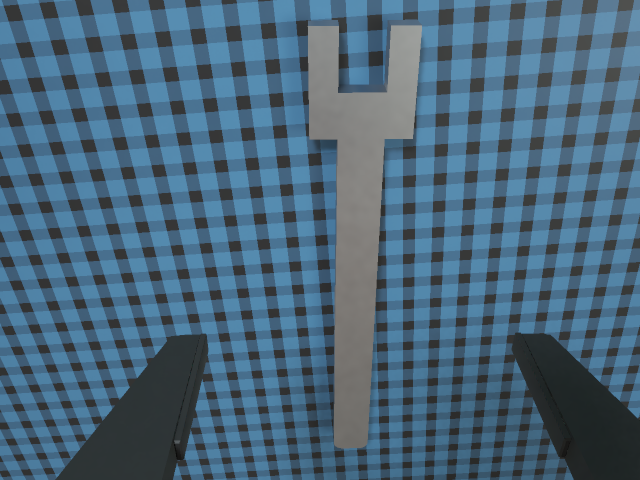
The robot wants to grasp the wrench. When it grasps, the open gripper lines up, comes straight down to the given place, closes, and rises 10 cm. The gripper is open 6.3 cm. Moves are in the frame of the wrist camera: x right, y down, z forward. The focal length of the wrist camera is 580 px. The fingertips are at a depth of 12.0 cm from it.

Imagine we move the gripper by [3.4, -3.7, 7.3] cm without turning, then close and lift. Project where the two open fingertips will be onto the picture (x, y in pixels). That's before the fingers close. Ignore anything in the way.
[352, 190] and [541, 190]

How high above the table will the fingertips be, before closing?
0.5 cm

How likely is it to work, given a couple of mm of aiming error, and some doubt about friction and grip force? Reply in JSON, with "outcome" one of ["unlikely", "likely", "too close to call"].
{"outcome": "unlikely"}

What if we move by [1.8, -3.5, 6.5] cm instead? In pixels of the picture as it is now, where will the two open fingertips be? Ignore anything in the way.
[305, 195] and [502, 195]

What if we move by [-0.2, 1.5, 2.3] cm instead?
[218, 387] and [474, 385]

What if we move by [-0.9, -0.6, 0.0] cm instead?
[164, 313] and [469, 312]
